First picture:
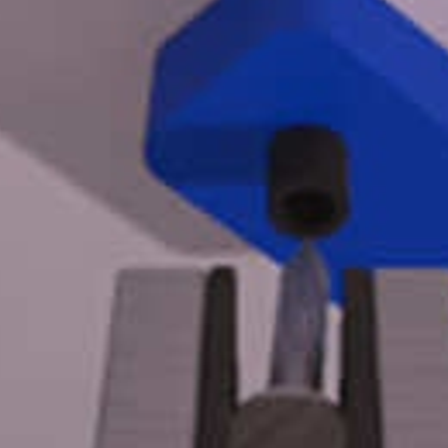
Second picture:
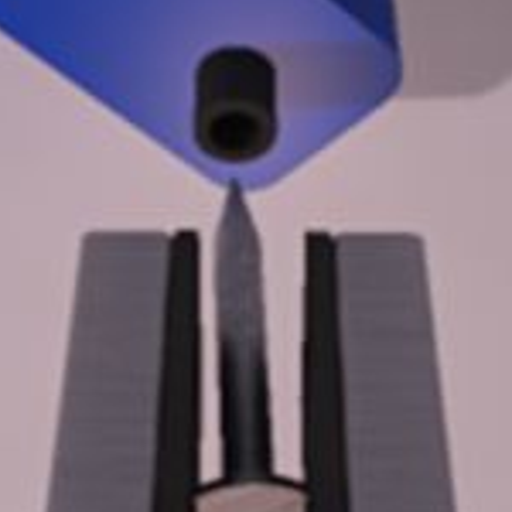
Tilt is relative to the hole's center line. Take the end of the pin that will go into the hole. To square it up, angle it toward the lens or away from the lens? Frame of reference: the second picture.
Away from the lens
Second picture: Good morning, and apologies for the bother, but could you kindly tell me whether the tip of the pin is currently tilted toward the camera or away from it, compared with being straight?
Toward
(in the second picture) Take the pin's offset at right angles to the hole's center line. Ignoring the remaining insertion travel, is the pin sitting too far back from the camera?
Yes.
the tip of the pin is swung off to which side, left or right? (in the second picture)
left
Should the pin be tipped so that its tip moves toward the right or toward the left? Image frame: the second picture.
Its tip should move toward the right.
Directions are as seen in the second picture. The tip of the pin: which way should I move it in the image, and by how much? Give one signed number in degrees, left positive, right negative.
-3°
